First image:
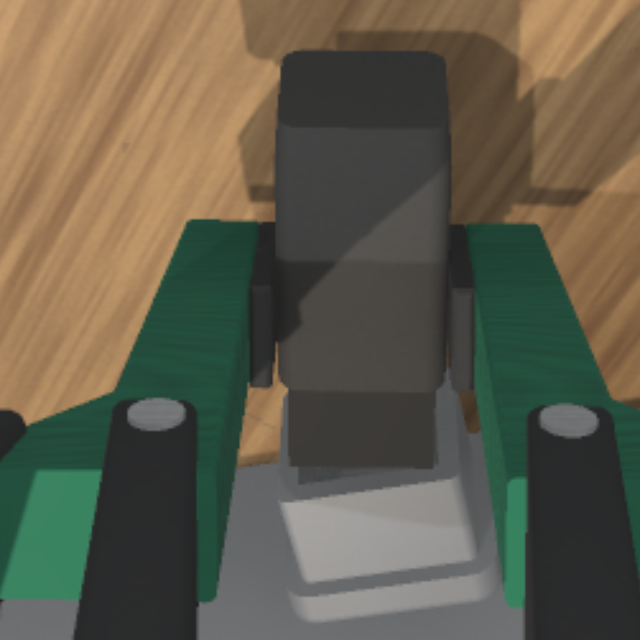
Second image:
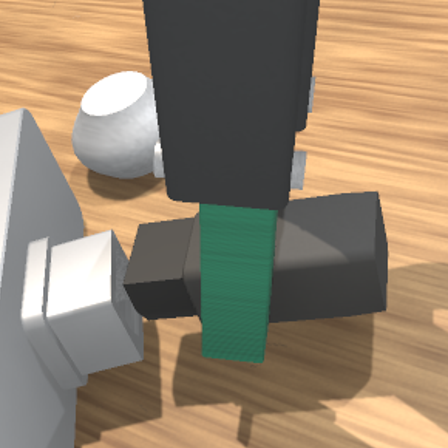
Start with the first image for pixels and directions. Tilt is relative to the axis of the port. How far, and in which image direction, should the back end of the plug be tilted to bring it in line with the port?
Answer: 12.0° to the left
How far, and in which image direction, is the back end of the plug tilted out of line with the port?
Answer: 12.0° to the right
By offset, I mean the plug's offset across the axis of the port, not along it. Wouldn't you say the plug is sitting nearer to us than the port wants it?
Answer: Yes
